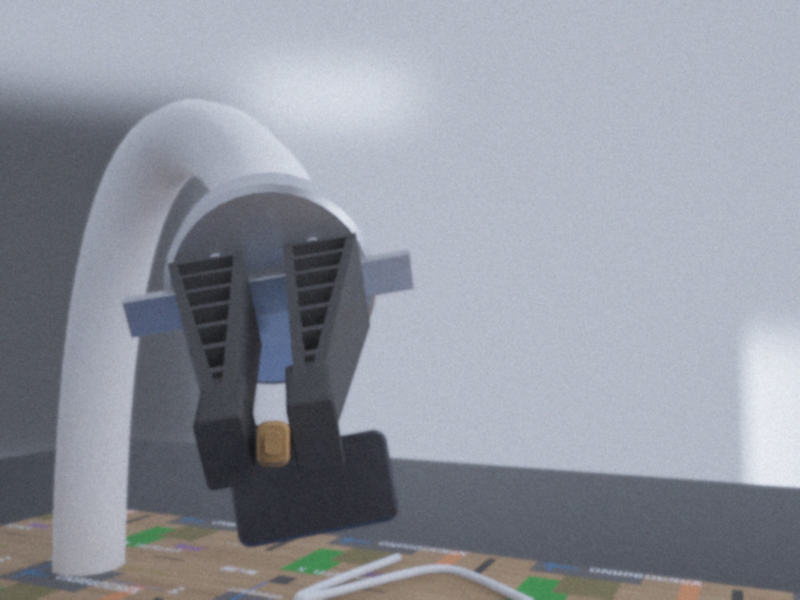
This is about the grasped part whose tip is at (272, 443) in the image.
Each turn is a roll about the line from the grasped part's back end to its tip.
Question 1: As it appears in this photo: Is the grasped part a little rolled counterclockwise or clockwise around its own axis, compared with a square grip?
clockwise
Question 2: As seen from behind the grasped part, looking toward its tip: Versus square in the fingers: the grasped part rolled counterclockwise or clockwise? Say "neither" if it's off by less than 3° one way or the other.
counterclockwise
